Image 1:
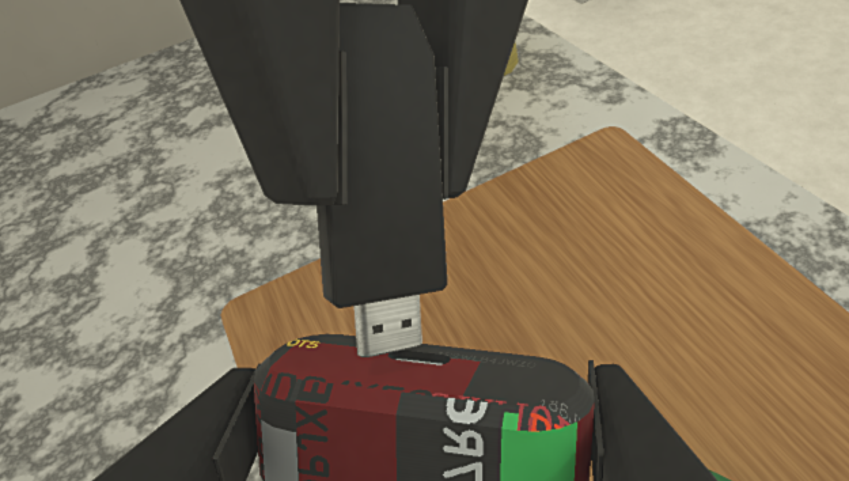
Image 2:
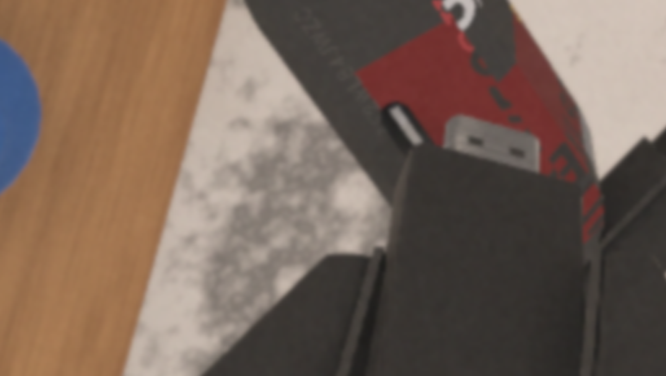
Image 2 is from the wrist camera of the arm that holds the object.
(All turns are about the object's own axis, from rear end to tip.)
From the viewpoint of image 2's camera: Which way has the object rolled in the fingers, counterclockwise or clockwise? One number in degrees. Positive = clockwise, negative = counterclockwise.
23

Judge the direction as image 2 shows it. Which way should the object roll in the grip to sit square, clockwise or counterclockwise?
Counterclockwise
